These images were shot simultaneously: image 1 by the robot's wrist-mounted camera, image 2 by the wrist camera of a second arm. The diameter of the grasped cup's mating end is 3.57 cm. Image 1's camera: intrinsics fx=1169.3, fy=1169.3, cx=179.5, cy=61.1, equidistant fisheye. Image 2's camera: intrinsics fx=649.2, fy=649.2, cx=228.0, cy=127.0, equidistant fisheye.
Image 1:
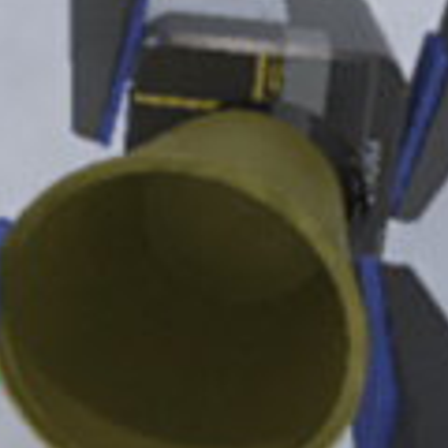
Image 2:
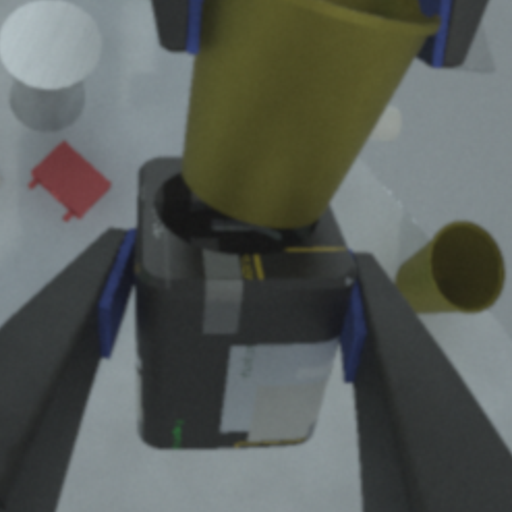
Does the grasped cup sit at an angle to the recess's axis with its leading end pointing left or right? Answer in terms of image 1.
right

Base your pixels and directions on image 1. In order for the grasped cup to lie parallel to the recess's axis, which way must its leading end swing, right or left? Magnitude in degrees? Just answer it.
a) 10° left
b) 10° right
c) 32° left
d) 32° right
a
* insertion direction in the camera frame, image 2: [-0.08, 0.89, 0.44]
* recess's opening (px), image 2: (237,204)
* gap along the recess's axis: 7.9 mm

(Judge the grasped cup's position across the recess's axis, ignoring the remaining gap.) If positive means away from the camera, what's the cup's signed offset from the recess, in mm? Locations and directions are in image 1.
-2.6 mm

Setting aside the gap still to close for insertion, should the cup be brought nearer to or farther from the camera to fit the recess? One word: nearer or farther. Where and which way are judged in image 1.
farther
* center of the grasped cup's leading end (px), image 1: (239,210)
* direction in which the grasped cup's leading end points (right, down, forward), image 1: [0.23, -0.23, 0.95]
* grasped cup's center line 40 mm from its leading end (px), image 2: (307,25)
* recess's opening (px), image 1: (256,207)

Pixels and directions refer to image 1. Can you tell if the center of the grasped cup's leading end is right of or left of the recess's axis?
left

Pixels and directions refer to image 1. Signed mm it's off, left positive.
2.9 mm
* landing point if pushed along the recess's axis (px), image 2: (251,210)
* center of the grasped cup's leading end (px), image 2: (254,182)
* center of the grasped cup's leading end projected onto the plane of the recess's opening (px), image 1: (239,193)
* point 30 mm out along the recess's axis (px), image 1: (258,280)
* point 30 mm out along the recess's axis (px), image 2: (249,92)

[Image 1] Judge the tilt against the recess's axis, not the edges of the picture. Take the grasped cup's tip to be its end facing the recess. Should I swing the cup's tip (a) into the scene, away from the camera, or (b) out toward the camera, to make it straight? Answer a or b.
b

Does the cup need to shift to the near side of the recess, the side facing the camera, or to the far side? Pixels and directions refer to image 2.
far

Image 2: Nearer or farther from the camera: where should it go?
farther
